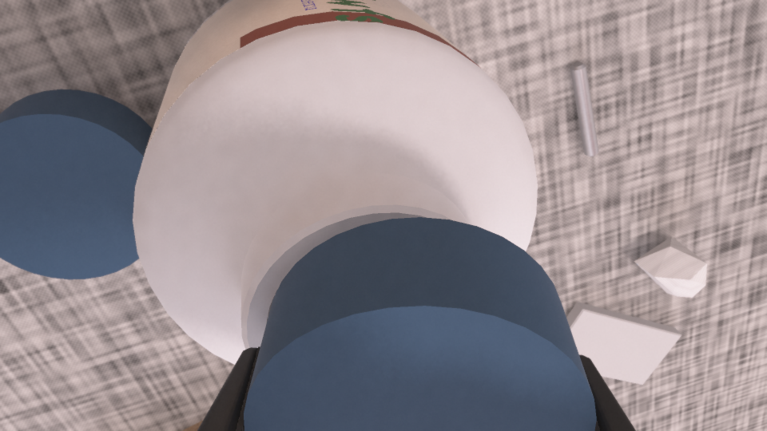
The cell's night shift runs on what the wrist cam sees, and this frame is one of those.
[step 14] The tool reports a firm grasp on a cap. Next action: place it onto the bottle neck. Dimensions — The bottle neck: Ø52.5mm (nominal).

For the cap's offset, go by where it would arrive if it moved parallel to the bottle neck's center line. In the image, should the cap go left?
Yes
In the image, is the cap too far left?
No
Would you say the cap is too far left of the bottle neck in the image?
No
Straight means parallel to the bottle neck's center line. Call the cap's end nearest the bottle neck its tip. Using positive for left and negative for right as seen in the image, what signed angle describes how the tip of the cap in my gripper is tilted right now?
-13°
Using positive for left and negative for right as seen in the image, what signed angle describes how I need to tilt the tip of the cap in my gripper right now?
13°
